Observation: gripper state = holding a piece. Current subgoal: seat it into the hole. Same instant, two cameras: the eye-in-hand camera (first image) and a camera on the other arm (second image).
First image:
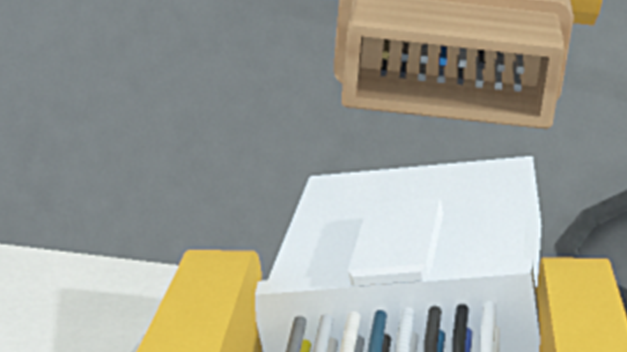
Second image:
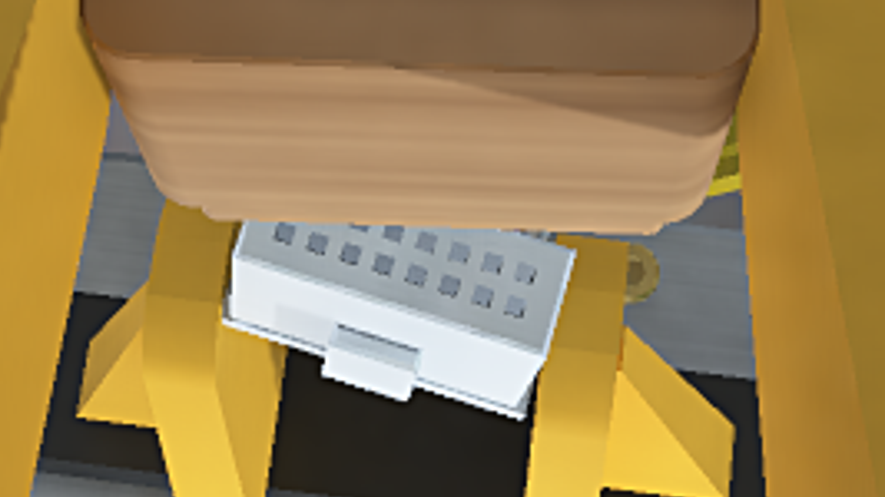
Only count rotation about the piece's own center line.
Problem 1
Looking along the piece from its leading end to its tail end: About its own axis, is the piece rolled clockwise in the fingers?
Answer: Yes
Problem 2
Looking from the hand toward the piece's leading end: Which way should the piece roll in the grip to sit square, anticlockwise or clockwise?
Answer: Clockwise
